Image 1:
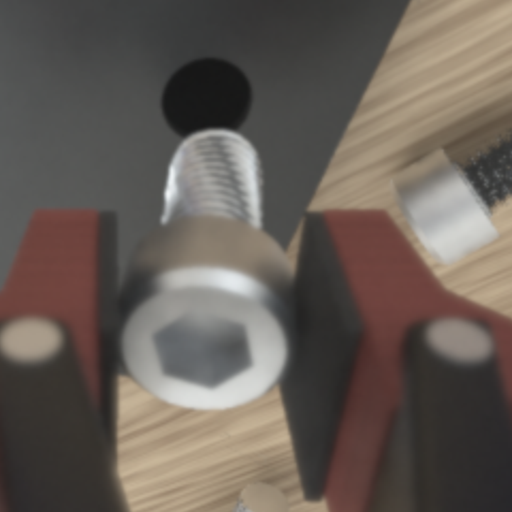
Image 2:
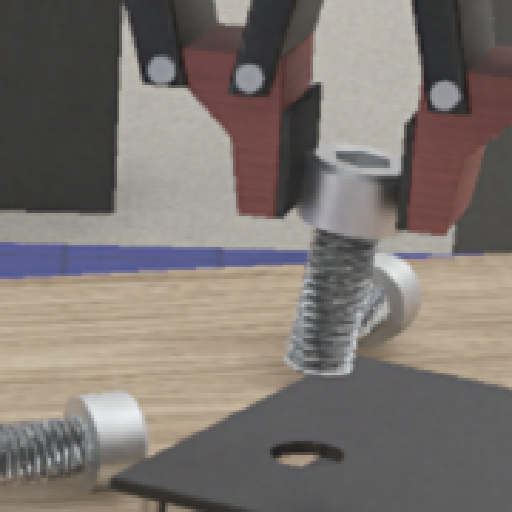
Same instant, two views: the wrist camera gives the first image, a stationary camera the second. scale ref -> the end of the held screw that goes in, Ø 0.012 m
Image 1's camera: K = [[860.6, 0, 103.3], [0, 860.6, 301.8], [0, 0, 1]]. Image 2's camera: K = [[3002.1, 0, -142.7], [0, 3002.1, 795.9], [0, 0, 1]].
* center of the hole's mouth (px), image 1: (206, 101)
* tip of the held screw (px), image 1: (215, 167)
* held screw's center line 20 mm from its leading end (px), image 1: (209, 252)
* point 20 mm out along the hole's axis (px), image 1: (221, 169)
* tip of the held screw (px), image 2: (317, 366)
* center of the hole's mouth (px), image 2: (307, 453)
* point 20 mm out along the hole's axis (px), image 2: (315, 344)
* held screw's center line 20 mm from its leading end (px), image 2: (340, 257)
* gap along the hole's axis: 15.4 mm
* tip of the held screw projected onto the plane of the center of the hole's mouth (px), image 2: (310, 449)
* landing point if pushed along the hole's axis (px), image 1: (205, 116)
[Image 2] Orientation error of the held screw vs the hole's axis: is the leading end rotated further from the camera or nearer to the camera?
further
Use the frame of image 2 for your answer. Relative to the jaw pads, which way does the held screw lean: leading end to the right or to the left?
left
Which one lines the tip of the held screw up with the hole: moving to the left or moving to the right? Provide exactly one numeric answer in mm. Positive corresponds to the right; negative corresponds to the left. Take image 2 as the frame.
-0.6
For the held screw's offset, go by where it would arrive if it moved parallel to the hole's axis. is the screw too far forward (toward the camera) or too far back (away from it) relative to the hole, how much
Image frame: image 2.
too far back, 2.3 mm
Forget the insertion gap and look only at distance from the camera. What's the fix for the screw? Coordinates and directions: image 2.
Move it toward the camera.
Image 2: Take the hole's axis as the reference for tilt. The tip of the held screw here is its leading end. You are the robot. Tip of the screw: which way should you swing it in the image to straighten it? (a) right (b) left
a
